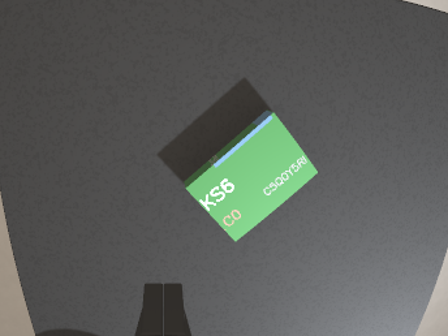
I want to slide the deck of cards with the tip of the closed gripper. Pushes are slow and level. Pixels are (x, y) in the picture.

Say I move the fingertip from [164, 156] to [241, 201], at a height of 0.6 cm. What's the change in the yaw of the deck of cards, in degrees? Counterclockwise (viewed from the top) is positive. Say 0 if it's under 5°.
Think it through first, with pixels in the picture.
In the picture, it goes mostly right.
The center of mass is at [252, 176].
The push's line passes below the center of mass.
Pushing right, below the center of mass, turns it counterclockwise.
Answer: 43
